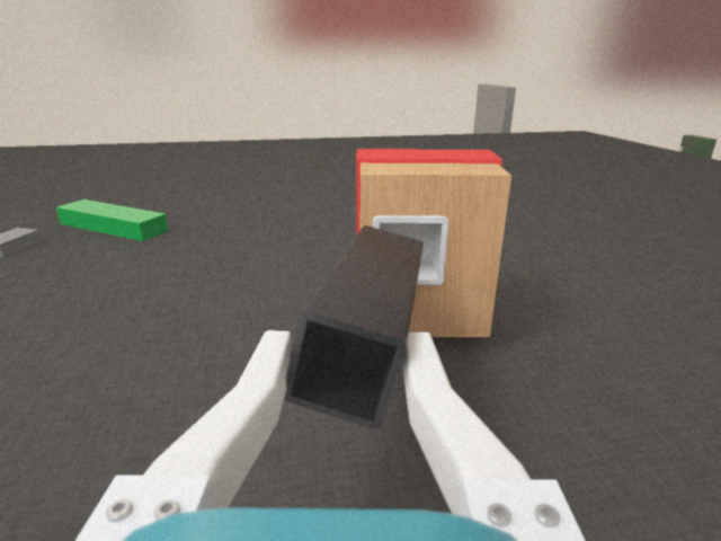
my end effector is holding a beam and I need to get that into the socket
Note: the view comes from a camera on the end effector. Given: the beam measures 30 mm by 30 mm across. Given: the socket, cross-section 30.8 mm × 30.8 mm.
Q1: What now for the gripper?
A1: Swing the beam's tail end 8° to the right and 7° away from the viewer, pivoting on its tip. Turn it 13° anticlockwise, as seen from its tail end. Shift the beam 12.2 mm to the right and 2.7 mm away from the viewer. Then push it straight in.
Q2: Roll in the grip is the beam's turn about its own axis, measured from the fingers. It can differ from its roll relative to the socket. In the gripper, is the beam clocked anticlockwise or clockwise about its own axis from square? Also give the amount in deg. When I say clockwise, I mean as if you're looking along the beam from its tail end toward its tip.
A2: 13° clockwise
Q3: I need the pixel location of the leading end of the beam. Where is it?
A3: [385, 262]
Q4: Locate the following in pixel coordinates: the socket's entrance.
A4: [409, 252]
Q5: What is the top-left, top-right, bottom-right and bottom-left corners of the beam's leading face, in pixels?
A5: [362, 224], [425, 241], [407, 299], [348, 282]
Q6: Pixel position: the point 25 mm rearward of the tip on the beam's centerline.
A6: [378, 280]
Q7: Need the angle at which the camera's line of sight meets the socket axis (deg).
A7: 22
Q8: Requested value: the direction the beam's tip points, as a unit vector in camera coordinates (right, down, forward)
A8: [0.17, -0.32, 0.93]
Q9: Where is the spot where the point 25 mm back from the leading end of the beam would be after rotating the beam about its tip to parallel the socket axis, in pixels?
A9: [387, 285]
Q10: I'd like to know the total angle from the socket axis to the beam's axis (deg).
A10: 11
